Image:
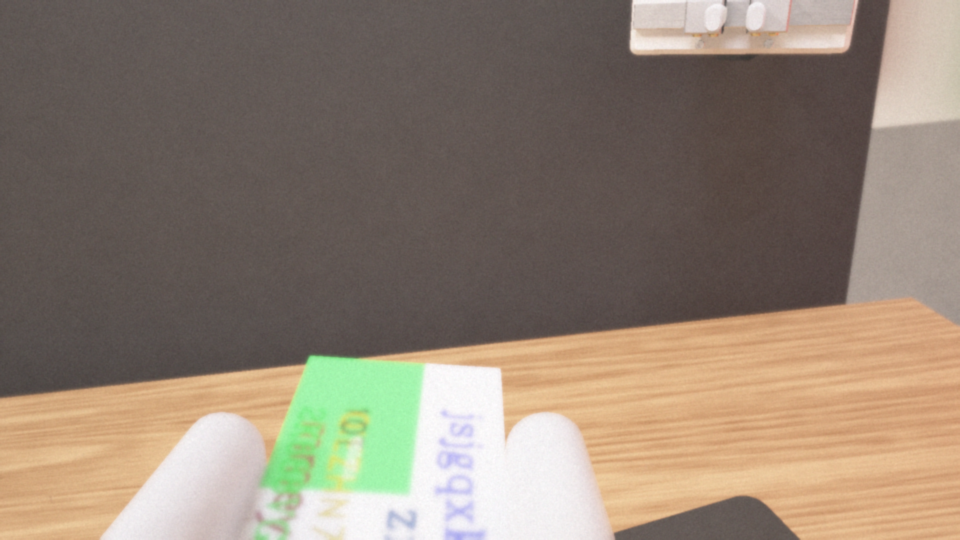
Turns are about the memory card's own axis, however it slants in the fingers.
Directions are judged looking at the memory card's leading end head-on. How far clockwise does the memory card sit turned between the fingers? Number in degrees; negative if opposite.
-5
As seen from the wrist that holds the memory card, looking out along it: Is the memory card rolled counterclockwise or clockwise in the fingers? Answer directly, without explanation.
Clockwise
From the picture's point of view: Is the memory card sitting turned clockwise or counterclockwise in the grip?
Clockwise
